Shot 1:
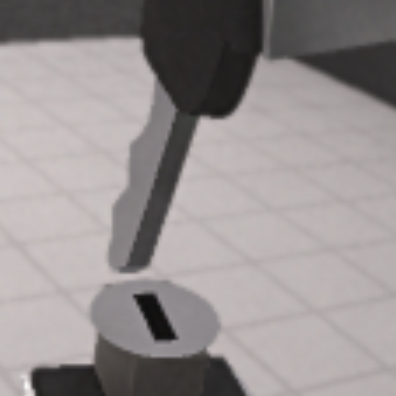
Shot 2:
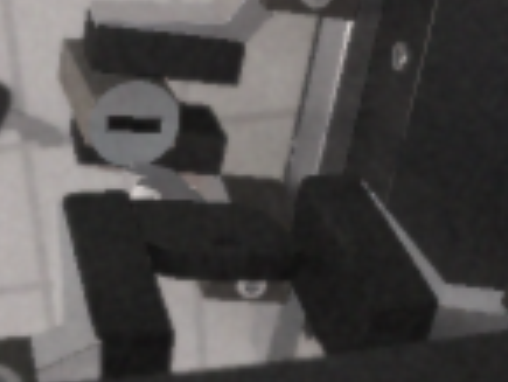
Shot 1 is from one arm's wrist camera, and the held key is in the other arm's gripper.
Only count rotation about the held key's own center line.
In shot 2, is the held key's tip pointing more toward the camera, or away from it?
away
